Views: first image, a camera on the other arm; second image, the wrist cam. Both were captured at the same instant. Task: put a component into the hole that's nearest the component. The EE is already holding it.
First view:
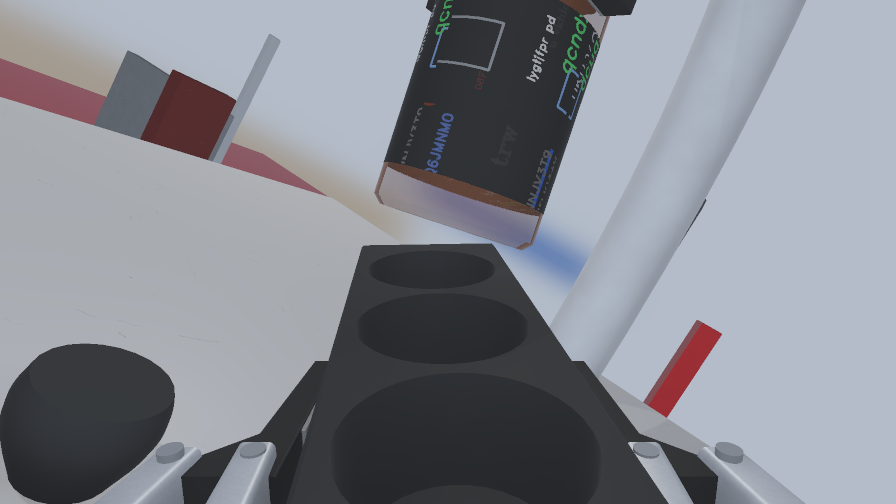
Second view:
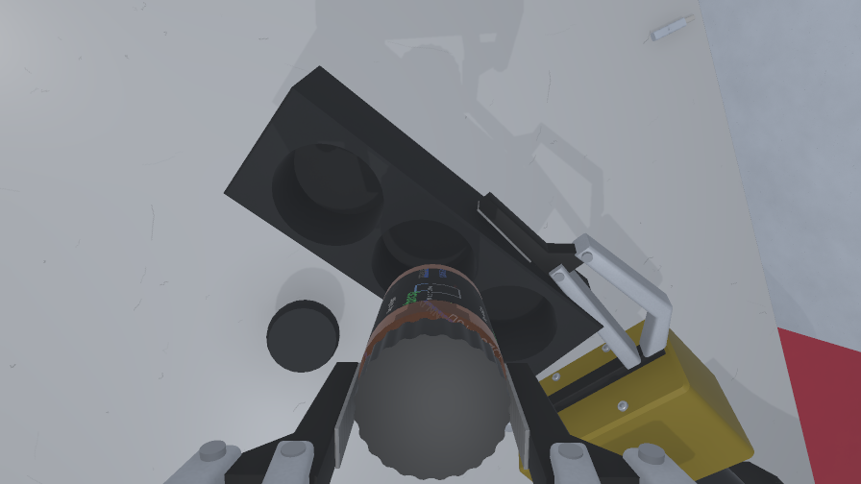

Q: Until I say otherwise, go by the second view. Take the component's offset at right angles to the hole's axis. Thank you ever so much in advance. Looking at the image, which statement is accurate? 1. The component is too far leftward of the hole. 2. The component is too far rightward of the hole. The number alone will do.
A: 2
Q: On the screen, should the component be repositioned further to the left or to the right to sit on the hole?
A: It should be repositioned further to the left.
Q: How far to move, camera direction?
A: 2.4 mm toward the camera.
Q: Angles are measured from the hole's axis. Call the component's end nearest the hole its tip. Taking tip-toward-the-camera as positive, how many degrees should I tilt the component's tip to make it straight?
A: 22 degrees
